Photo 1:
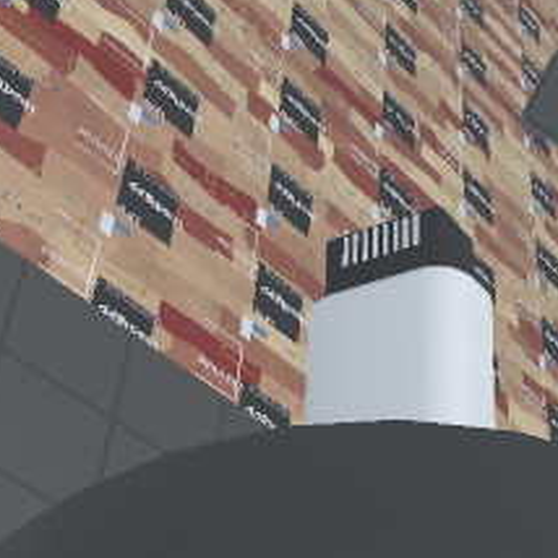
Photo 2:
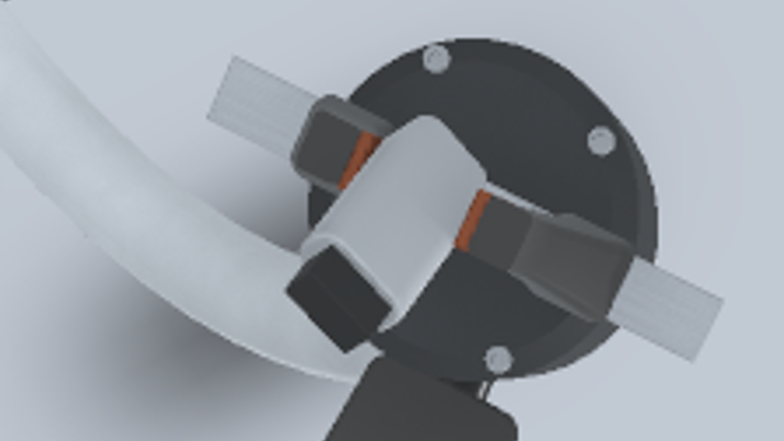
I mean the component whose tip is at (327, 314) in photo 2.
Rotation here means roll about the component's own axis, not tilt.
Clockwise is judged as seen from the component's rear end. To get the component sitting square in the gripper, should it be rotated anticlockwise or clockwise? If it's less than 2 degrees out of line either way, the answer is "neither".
clockwise
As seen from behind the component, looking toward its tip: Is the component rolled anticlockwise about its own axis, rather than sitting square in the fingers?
yes
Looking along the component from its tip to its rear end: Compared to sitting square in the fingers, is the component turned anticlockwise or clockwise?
clockwise
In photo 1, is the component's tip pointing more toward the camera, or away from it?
away
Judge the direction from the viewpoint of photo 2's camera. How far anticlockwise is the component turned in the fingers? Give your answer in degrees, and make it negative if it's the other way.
-30
